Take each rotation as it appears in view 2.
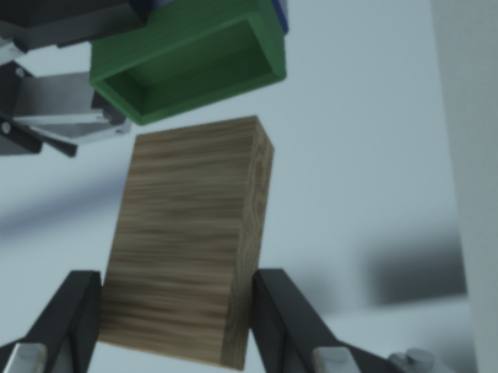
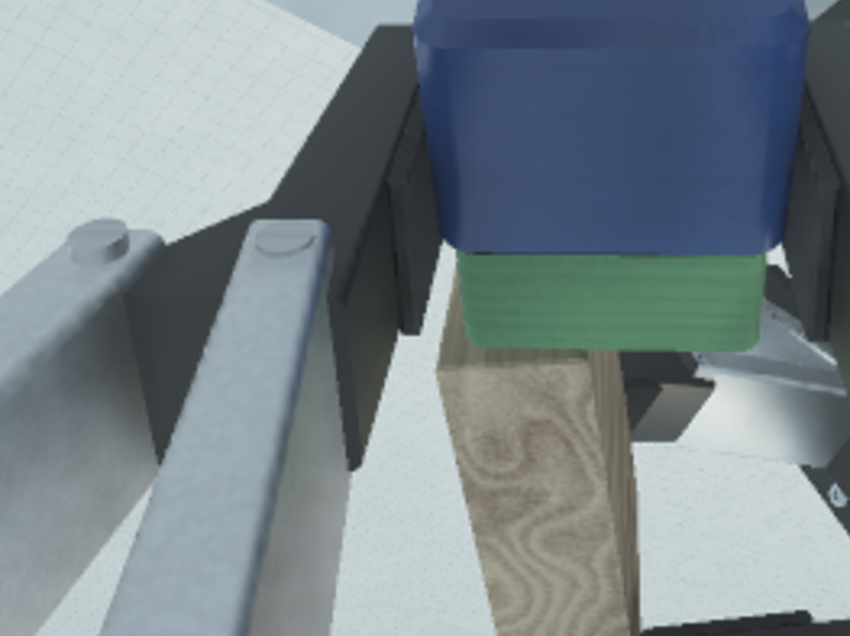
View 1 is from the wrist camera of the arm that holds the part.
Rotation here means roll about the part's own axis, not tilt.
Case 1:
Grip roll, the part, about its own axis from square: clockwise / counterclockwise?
clockwise
